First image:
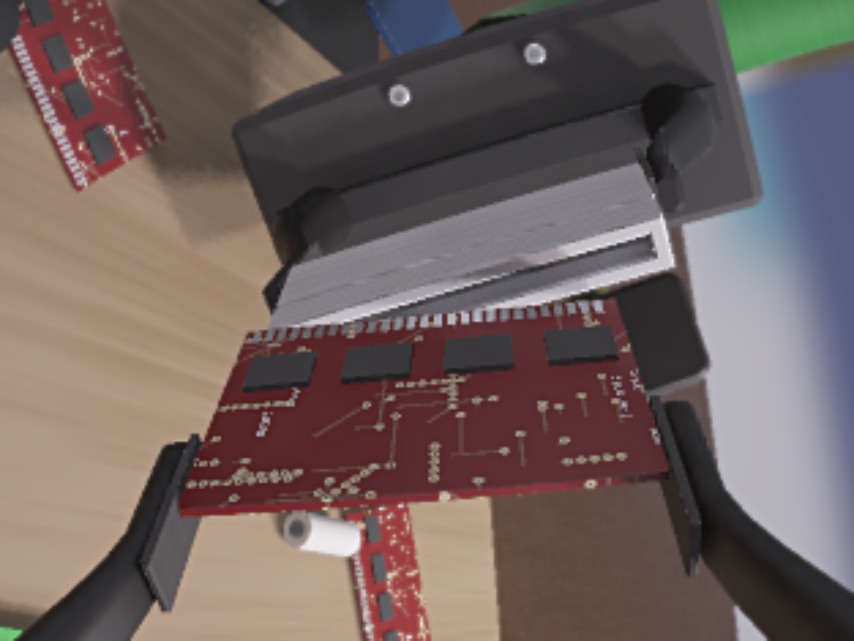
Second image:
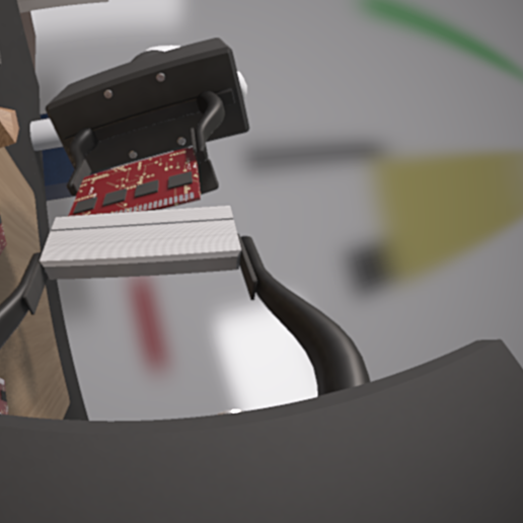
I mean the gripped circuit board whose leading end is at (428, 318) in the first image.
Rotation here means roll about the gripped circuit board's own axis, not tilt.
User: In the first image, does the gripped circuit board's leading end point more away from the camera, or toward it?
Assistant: away
